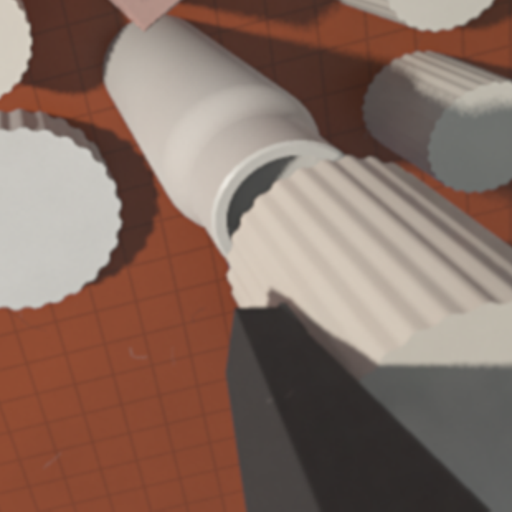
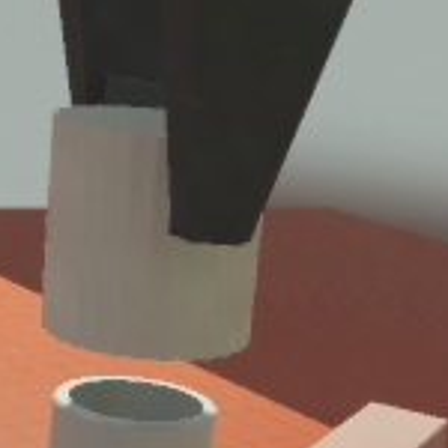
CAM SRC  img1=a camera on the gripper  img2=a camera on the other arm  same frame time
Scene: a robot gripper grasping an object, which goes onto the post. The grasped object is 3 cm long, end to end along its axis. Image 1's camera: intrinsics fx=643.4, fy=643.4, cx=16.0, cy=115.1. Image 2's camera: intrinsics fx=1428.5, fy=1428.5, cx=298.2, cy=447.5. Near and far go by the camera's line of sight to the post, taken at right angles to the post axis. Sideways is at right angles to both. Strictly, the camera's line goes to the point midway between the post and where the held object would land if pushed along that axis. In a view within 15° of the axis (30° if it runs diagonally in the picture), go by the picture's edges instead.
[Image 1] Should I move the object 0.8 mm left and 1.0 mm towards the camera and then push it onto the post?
Yes. It's already straight, so go ahead.
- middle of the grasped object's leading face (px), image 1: (331, 251)
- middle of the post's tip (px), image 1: (288, 213)
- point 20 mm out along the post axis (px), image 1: (356, 287)
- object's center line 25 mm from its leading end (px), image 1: (449, 384)
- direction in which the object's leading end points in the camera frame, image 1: [-0.05, -0.37, 0.93]
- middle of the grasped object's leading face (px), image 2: (146, 330)
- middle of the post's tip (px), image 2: (136, 399)
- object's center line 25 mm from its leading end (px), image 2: (159, 157)
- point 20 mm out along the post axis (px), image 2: (150, 268)
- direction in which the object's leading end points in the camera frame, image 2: [-0.11, 0.94, 0.33]
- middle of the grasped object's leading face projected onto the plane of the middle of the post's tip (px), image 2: (138, 402)
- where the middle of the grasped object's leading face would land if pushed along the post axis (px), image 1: (296, 214)
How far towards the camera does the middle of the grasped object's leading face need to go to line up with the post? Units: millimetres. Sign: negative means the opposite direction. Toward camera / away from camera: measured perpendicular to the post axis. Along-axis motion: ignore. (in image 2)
-1.3
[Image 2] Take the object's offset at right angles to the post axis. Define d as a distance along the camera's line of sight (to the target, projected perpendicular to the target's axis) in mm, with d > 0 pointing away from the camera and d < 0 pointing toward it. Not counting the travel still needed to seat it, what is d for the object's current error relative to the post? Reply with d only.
-1.3
